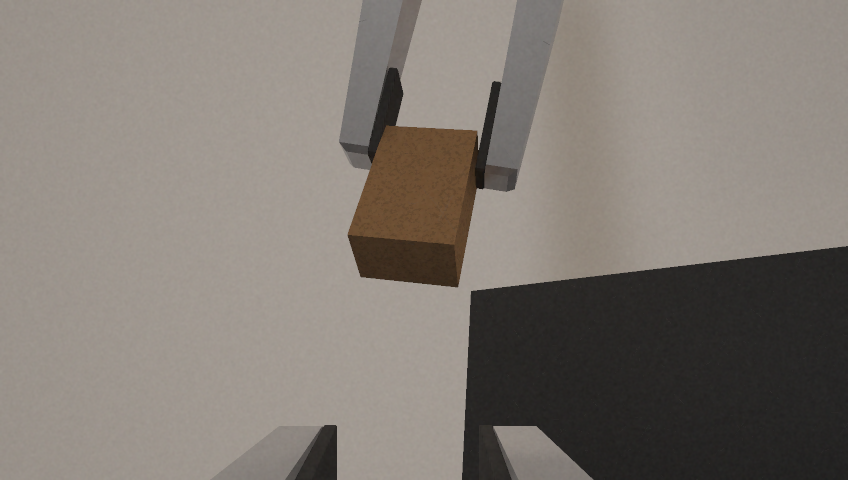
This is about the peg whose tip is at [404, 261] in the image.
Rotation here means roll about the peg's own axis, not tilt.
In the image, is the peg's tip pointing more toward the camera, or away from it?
toward
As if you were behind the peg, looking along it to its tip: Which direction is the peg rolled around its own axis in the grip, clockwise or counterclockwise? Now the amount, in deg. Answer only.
clockwise, 5 deg
